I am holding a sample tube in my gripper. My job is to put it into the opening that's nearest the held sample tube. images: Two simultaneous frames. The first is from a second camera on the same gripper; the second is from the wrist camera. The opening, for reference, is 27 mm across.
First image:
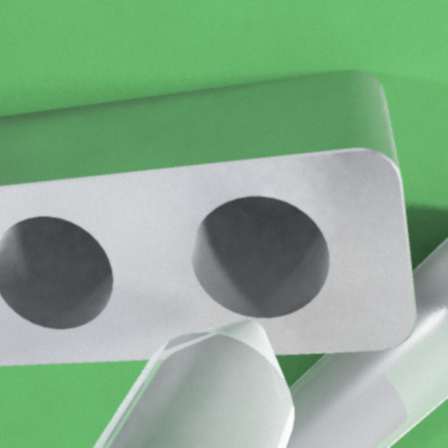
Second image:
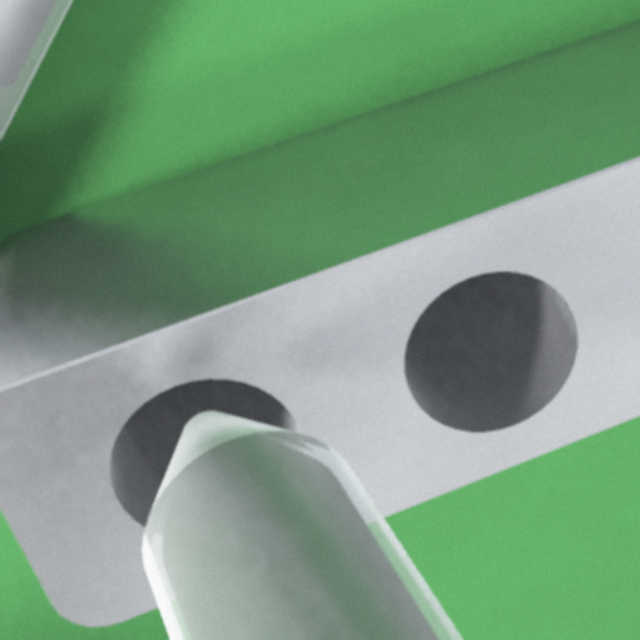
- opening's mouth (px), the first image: [258, 258]
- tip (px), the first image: [248, 334]
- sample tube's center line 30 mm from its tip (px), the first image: [206, 421]
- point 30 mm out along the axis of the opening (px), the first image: [247, 336]
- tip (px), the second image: [207, 432]
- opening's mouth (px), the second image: [208, 461]
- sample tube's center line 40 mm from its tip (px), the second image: [296, 611]
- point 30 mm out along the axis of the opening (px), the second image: [227, 590]
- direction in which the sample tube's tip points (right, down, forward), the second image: [-0.45, -0.35, 0.82]
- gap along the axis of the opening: 11 mm
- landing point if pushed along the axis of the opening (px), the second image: [201, 394]
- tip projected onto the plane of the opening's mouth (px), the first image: [252, 307]
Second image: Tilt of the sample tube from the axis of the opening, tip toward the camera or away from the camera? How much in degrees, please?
toward, 1°
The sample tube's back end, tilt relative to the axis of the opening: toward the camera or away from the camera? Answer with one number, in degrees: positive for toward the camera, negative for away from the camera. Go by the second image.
-1
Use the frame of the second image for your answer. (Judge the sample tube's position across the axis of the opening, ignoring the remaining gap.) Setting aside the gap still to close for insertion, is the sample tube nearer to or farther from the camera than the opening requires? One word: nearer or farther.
nearer
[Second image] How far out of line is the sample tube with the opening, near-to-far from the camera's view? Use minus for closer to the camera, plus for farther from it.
-11 mm
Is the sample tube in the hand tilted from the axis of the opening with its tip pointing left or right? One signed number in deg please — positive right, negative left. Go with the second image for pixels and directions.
-9
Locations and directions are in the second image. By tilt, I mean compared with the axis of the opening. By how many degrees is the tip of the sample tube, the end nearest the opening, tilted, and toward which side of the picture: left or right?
9° to the left
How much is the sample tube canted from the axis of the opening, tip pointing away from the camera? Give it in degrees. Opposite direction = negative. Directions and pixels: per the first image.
0
